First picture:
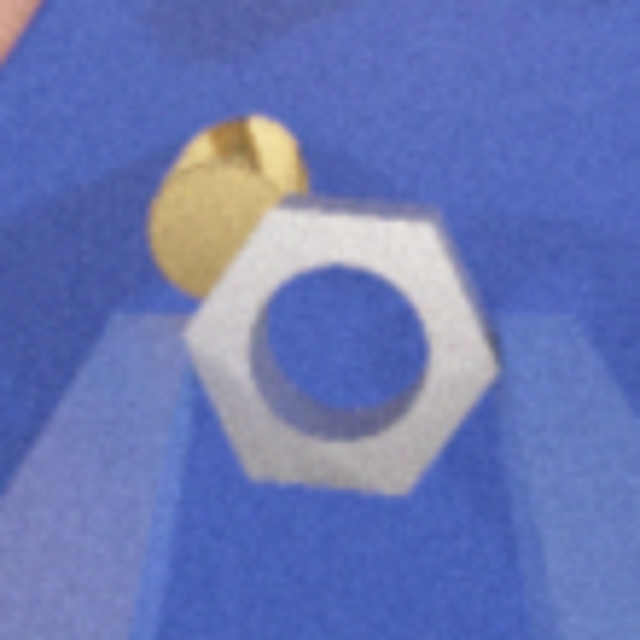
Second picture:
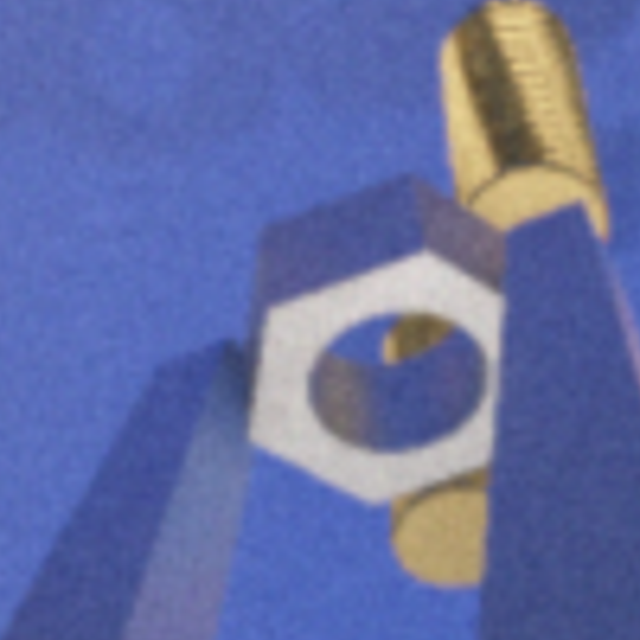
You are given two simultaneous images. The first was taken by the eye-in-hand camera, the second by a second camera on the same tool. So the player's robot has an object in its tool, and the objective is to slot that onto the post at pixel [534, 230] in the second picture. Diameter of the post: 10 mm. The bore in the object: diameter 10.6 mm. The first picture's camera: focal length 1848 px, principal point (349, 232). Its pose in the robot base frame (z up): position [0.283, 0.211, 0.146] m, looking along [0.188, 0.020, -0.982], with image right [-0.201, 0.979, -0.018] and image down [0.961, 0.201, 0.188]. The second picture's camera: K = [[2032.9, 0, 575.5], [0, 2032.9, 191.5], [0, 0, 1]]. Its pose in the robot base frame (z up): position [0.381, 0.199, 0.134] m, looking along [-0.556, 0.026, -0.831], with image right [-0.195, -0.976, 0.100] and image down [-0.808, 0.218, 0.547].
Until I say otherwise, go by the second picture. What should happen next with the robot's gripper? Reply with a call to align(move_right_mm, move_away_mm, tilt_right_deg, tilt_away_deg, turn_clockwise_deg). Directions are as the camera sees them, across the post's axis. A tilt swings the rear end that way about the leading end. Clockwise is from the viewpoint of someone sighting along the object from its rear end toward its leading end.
align(9.7, 1.2, -5, -1, 0)
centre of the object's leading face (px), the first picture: (350, 325)
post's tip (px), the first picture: (220, 233)
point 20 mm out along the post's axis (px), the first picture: (189, 301)
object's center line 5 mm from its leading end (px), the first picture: (343, 341)
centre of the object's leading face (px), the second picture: (384, 294)
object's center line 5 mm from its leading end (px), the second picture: (392, 345)
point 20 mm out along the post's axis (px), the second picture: (564, 430)
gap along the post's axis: 7 mm
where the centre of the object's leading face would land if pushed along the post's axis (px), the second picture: (381, 228)
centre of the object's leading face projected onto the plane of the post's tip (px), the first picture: (352, 300)
